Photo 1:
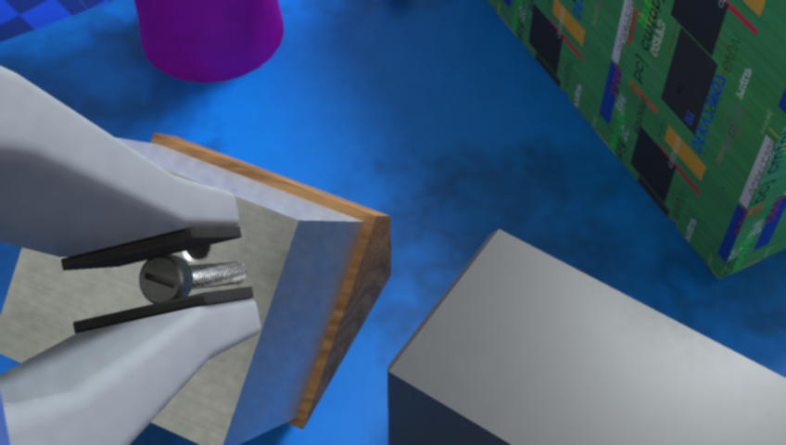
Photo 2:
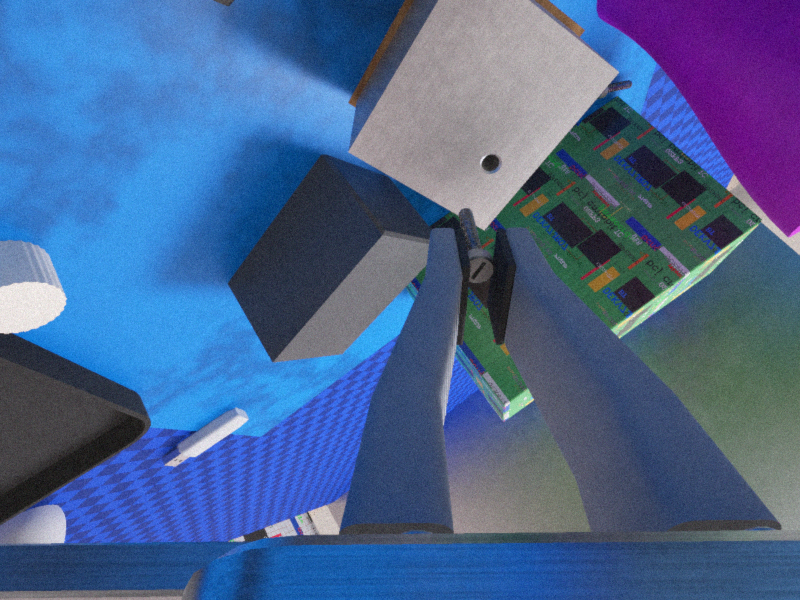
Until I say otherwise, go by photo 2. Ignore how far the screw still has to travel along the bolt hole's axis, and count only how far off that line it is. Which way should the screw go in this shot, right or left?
It should go right.
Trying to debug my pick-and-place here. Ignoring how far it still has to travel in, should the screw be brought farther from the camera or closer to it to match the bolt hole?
Closer
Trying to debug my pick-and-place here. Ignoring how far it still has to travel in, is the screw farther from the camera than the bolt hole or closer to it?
Farther
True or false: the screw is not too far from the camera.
False
